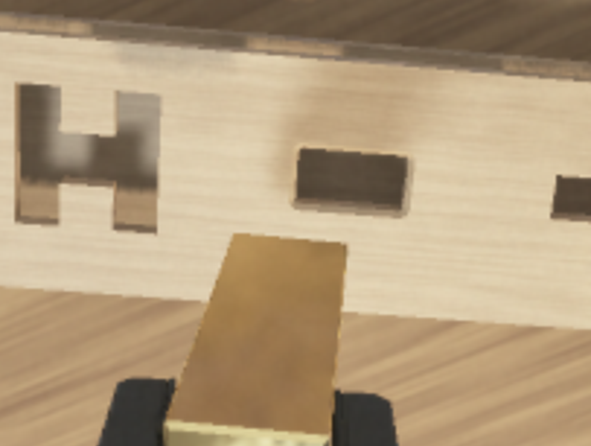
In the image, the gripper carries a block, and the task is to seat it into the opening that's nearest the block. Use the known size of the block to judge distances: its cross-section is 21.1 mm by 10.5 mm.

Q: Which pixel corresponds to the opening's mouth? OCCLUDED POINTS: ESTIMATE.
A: [351, 181]

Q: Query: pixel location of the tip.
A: [288, 264]

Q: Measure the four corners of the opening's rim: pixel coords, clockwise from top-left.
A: [298, 148], [409, 157], [403, 213], [294, 204]

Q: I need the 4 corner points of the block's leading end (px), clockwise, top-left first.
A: [236, 234], [345, 244], [340, 293], [233, 282]

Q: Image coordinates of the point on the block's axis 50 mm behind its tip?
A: [265, 371]

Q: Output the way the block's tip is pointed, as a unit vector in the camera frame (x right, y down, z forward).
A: [0.03, -0.38, 0.92]

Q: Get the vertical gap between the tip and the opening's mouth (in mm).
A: 23.6 mm

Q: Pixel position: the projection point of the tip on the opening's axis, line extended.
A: [356, 216]

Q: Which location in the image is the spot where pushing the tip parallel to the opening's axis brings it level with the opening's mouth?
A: [290, 225]

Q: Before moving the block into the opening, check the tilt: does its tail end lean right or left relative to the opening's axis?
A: Left

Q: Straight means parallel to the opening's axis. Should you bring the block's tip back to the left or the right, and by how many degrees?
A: The left, 3°

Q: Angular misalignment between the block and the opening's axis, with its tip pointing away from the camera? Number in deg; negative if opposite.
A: 1

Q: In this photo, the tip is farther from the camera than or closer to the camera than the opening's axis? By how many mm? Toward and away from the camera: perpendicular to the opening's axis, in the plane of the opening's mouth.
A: Farther, 8.5 mm

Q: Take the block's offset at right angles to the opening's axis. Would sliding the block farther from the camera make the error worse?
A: Yes
